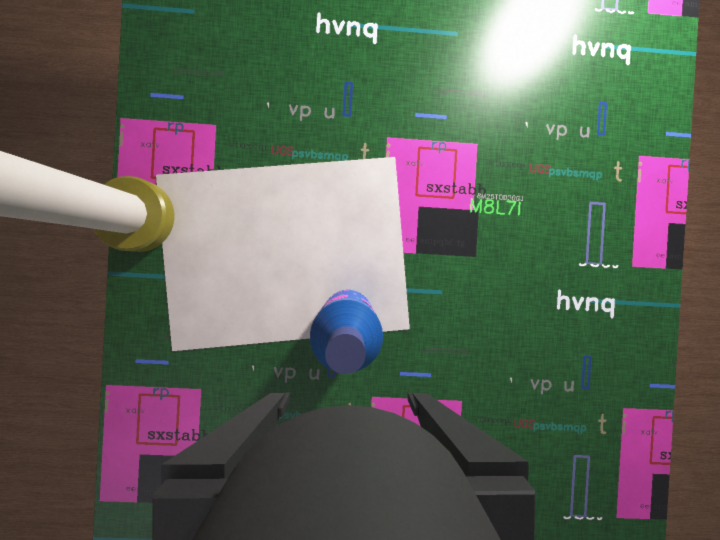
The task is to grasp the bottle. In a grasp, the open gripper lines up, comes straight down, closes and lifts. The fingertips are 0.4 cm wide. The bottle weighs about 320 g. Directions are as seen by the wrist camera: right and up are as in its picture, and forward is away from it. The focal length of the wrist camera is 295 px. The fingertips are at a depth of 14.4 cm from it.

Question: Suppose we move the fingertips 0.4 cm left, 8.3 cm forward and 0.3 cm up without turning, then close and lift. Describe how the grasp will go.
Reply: It's held firmly, and lifts cleanly.

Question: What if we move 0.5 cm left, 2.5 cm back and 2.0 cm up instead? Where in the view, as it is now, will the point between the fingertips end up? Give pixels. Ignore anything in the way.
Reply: (335, 372)

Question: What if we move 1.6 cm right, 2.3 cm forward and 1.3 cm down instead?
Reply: (378, 401)
